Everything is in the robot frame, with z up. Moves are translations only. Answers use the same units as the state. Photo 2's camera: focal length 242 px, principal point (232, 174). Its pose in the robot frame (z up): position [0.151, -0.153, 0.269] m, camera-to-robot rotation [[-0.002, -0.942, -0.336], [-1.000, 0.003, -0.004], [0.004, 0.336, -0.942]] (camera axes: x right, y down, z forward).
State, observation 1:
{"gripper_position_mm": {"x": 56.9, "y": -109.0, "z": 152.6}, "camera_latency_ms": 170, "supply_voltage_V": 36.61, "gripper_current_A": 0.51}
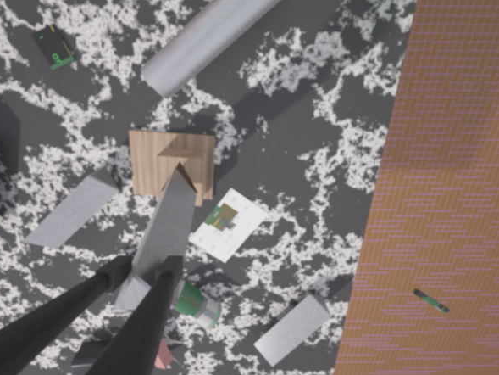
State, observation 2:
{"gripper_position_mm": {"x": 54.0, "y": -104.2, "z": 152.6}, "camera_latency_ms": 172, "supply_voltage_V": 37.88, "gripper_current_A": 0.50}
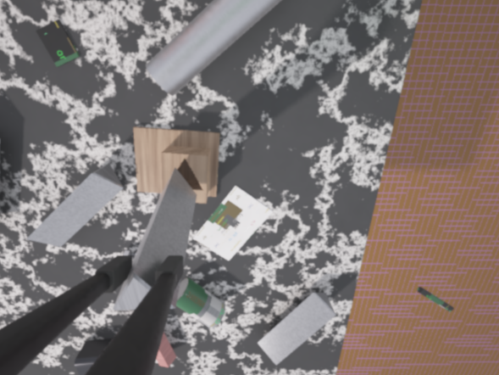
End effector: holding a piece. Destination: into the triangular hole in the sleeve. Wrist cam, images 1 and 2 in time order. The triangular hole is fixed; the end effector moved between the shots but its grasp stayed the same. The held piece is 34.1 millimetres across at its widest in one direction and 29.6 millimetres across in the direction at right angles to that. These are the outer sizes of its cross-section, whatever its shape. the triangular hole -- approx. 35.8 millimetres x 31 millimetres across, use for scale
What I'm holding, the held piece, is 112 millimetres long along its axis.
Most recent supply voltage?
37.88 V

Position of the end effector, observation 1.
{"x": 56.9, "y": -109.0, "z": 152.6}
